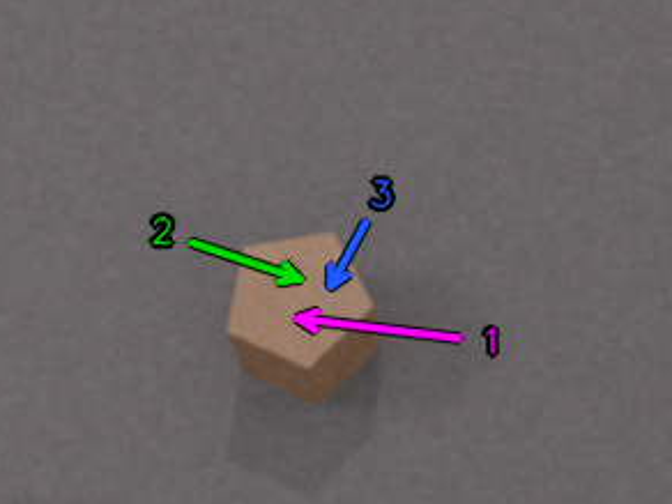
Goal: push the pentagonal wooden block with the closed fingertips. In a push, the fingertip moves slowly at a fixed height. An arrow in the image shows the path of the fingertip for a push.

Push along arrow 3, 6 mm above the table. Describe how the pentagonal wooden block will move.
It slides along with almost no turn.
